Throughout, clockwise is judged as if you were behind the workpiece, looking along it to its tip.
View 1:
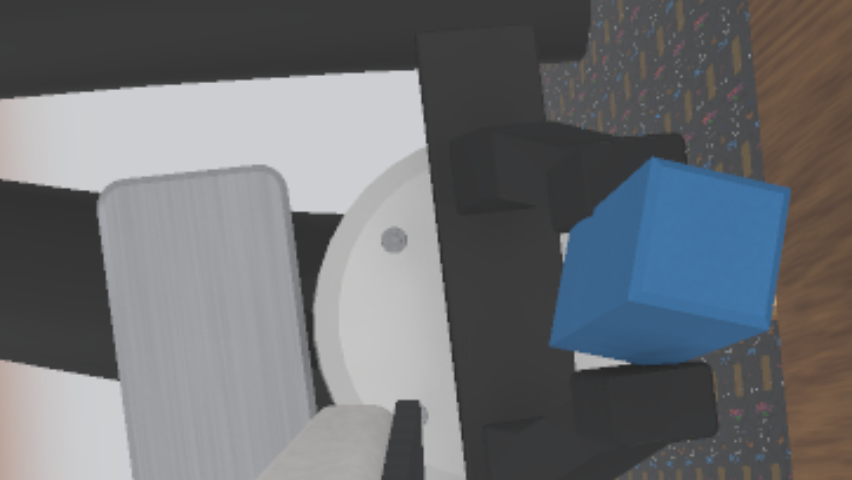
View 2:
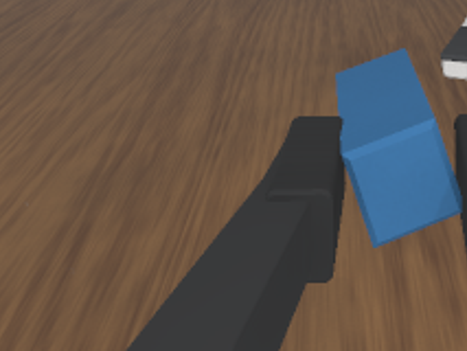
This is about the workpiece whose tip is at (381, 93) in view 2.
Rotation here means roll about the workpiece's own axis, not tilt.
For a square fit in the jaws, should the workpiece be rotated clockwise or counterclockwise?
Clockwise
